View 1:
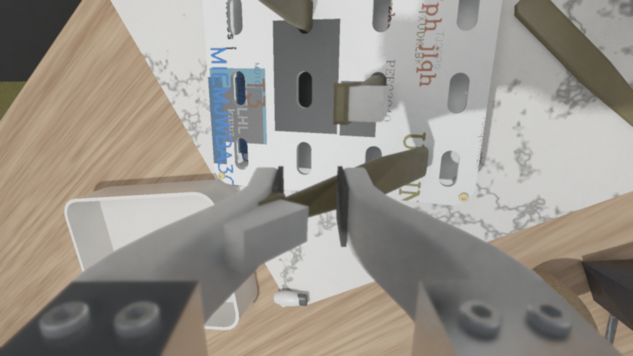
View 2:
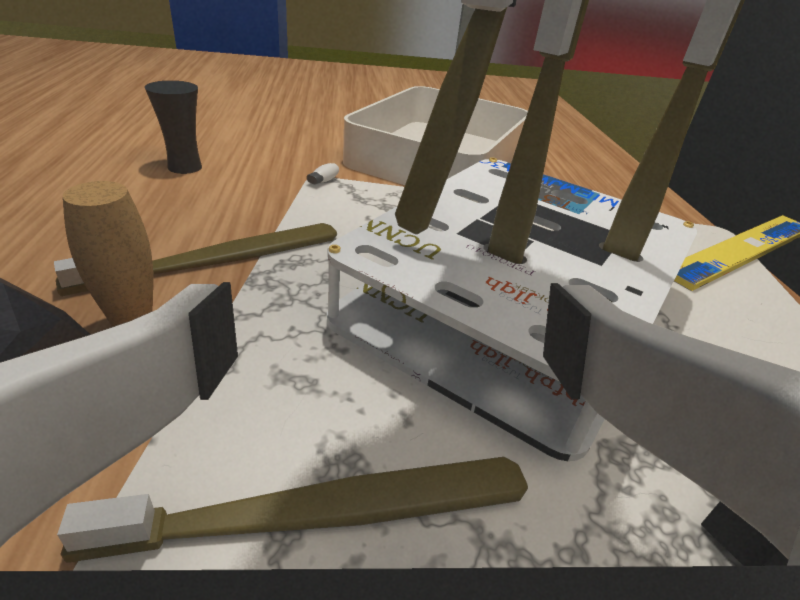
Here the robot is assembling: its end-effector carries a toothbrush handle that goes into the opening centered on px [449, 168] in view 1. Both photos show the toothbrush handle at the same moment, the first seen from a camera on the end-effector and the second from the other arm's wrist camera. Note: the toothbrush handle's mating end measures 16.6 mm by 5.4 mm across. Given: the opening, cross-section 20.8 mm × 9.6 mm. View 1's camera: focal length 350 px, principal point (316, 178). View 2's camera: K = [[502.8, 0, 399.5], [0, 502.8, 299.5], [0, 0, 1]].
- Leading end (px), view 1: (424, 161)
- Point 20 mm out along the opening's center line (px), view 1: (453, 178)
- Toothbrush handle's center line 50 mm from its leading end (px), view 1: (385, 175)
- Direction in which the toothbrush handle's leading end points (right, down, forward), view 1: [0.58, -0.16, 0.80]
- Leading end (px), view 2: (407, 229)
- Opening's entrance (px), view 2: (376, 255)
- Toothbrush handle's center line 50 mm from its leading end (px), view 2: (451, 112)
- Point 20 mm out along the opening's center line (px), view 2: (379, 213)
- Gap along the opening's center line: 9.2 mm
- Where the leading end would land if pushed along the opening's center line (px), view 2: (405, 248)
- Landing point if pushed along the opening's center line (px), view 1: (424, 157)

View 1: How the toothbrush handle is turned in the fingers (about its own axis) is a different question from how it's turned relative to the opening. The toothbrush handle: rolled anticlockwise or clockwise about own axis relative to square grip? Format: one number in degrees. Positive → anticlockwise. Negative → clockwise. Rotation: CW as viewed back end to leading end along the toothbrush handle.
-2

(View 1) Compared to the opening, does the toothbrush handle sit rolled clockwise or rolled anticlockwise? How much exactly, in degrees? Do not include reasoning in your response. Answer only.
0°

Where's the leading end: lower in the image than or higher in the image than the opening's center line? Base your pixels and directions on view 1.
Higher

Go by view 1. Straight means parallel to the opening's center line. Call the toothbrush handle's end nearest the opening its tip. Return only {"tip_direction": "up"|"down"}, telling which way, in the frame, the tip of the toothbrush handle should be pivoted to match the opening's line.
{"tip_direction": "up"}

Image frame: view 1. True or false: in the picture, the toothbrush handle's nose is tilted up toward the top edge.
False

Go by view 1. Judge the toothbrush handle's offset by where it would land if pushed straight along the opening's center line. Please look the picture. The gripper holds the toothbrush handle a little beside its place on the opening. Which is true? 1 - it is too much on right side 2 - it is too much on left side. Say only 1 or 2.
2

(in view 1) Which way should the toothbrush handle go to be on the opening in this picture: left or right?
right

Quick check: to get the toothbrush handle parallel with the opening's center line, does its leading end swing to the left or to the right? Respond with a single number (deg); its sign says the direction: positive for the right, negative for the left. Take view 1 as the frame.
-21

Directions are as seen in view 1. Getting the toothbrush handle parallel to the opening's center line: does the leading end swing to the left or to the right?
Left
